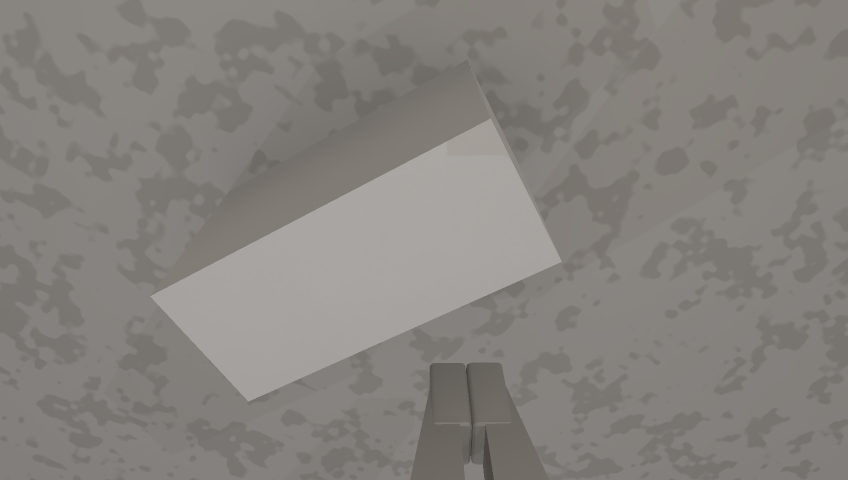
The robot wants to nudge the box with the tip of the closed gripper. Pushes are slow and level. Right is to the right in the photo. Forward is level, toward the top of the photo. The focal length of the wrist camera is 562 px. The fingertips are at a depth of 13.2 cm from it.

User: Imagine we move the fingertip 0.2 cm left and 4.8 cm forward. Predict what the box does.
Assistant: It slides, and turns counterclockwise by about 30° (seen from above).

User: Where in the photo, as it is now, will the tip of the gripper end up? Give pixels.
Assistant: (465, 195)

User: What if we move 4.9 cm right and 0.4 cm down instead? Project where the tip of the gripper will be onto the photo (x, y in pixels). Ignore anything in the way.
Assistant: (666, 368)
